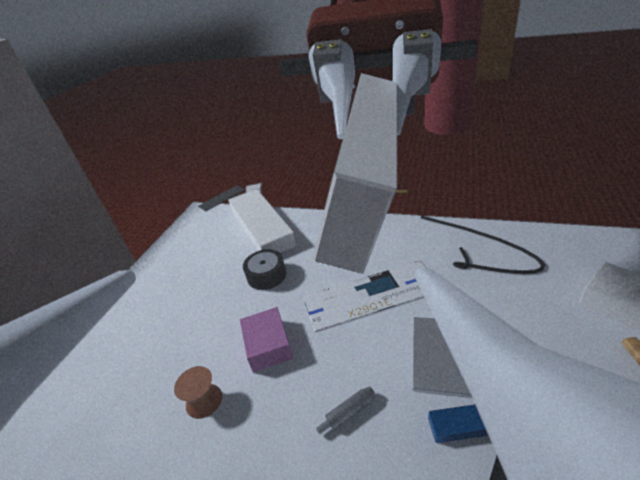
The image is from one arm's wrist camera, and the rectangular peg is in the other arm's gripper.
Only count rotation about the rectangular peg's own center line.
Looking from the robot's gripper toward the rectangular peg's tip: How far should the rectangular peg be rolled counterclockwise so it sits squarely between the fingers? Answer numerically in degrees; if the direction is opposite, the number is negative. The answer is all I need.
-19

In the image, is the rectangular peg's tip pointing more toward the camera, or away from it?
Toward
